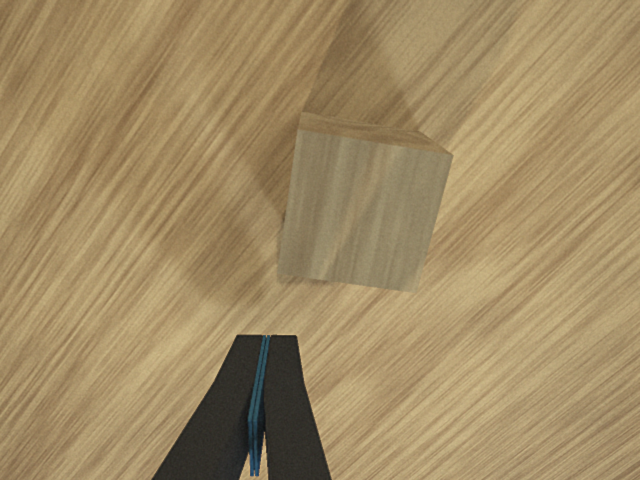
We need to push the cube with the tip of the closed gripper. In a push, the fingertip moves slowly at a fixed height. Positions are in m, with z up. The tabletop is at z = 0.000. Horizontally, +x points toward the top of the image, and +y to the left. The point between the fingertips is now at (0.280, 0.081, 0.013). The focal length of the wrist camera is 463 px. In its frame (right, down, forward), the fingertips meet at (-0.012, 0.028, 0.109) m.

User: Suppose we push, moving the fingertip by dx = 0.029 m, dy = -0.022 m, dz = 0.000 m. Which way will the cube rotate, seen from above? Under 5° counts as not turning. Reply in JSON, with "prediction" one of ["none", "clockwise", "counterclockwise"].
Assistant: {"prediction": "counterclockwise"}
